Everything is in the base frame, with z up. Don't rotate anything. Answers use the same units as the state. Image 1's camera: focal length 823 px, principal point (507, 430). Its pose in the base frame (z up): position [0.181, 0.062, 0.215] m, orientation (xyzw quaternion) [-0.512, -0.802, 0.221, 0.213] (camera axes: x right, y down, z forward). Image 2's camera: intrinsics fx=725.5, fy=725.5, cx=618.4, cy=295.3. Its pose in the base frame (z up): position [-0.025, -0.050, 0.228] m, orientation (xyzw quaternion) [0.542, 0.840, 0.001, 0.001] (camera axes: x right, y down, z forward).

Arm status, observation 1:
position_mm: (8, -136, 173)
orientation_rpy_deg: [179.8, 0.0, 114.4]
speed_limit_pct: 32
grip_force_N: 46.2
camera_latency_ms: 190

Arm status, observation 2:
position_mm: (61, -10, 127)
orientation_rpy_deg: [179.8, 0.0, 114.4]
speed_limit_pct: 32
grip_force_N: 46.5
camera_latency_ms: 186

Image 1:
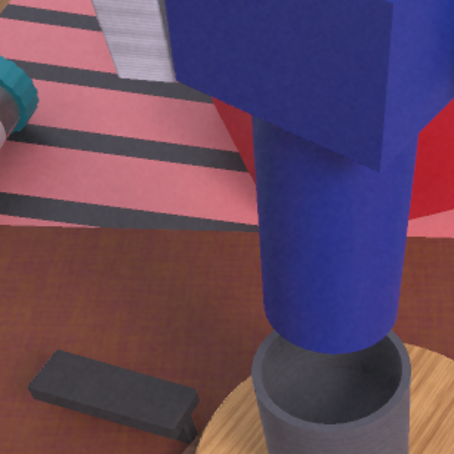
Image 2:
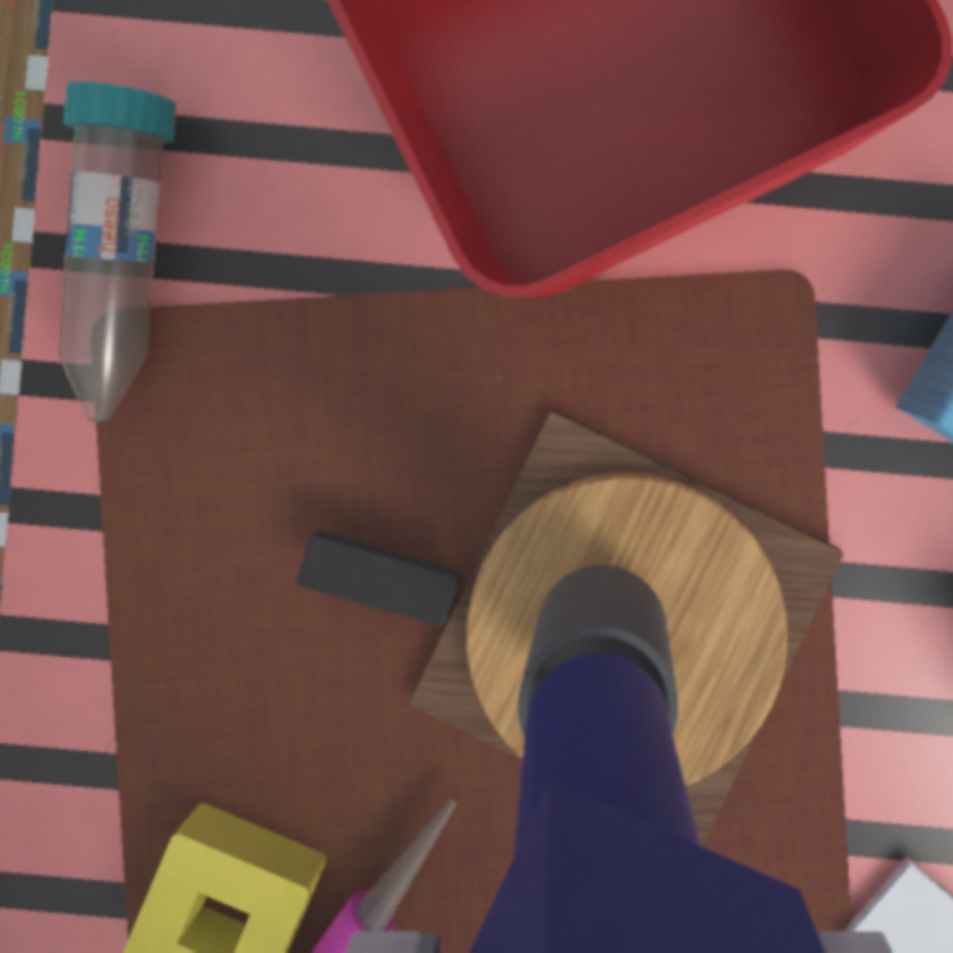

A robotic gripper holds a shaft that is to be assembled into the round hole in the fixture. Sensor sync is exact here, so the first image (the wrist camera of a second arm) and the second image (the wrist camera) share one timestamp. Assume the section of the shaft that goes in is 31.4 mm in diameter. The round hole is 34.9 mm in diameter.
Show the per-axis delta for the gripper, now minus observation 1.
(53, 126, -46)
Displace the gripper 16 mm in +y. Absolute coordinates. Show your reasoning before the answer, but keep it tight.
Now at (61, -10, 127)
Move by (0, 16, 0)
x: 61 + 0 = 61
y: -10 + 16 = 6
z: 127 + 0 = 127
Answer: (61, 6, 127)
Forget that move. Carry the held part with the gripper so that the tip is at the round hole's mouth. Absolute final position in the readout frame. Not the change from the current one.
(66, -8, 112)
